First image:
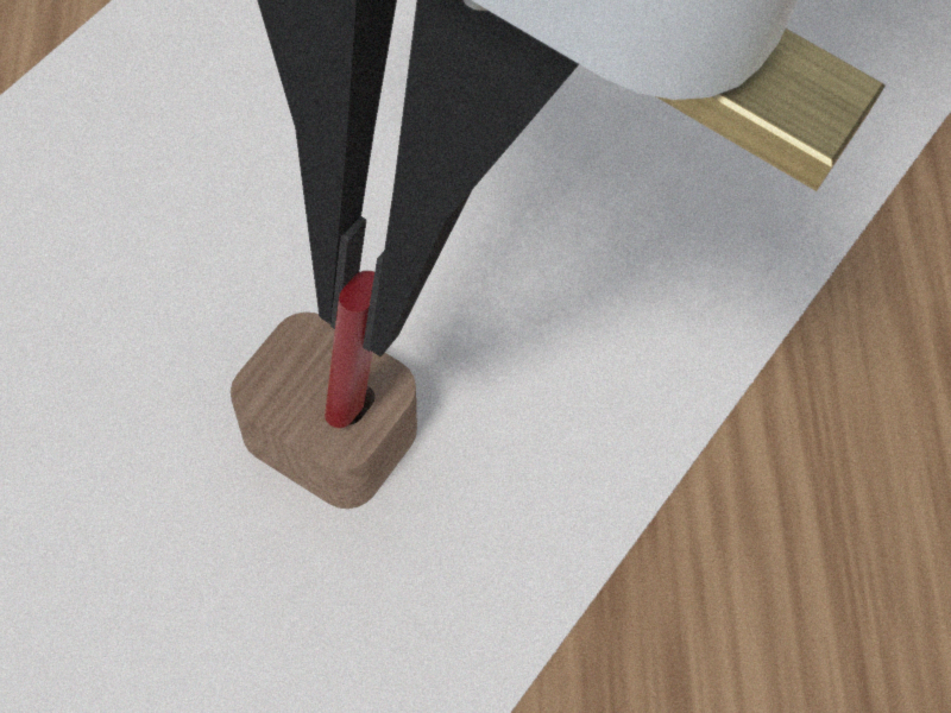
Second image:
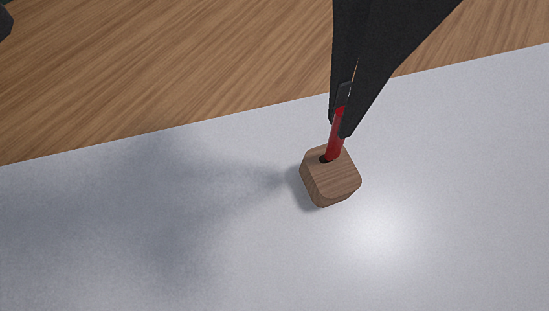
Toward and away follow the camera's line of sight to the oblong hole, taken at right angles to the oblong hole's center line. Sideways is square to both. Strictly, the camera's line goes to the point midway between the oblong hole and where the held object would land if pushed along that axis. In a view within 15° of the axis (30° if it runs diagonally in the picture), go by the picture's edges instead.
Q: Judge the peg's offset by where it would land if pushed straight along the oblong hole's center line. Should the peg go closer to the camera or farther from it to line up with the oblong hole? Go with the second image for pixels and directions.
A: Closer

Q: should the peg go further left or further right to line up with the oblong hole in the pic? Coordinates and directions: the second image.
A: further left

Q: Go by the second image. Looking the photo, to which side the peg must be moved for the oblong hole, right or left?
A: Left

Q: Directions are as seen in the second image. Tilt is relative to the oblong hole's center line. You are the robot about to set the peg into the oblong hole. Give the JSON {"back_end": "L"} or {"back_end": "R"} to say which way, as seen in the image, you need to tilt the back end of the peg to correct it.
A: {"back_end": "R"}

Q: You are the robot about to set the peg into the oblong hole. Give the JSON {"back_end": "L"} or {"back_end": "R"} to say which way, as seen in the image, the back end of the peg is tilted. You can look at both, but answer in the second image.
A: {"back_end": "L"}

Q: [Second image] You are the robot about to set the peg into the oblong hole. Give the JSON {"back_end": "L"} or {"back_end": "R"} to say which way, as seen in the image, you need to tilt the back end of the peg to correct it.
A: {"back_end": "R"}
